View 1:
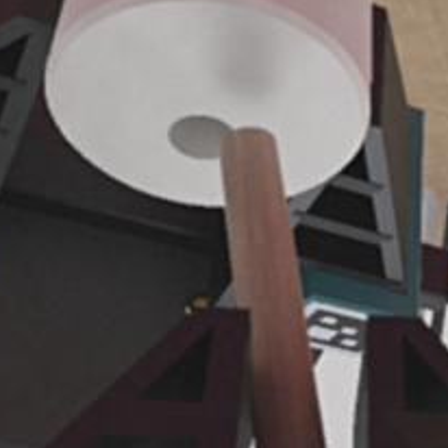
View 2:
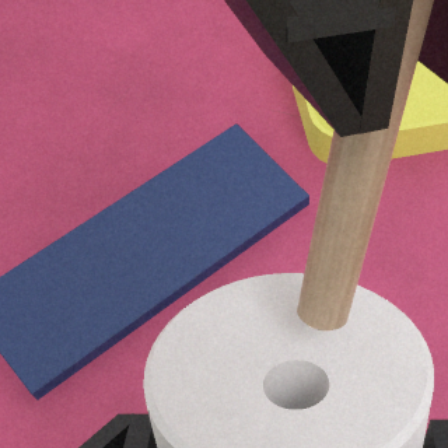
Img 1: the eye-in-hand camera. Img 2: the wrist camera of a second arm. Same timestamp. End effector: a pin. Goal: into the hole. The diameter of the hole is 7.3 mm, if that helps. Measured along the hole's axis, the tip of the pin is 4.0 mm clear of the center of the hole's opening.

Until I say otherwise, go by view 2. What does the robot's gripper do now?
Tilt the pin's rear end 10° left and 4° towards the camera, pivoting on its tip. Move the pin 2.8 mm left and 6.3 mm towards the camera. Then push it straight in.
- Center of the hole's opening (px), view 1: (203, 138)
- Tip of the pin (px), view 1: (246, 140)
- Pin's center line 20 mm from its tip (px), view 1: (271, 314)
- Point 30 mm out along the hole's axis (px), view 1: (165, 401)
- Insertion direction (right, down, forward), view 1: [0.02, -0.77, 0.63]
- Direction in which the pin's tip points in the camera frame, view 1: [-0.17, -0.77, 0.62]
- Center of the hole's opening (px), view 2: (296, 384)
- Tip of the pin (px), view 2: (321, 318)
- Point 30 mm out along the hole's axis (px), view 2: (291, 131)
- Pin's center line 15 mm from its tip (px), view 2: (349, 200)
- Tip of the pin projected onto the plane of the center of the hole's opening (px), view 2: (320, 343)
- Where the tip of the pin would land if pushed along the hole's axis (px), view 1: (250, 110)
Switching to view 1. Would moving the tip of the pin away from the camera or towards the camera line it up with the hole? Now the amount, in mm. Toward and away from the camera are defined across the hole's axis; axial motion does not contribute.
Away, 5.3 mm
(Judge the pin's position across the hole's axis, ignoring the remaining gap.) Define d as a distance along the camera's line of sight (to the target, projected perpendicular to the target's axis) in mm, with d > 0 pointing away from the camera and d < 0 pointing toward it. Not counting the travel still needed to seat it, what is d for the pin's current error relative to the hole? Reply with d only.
-5.3
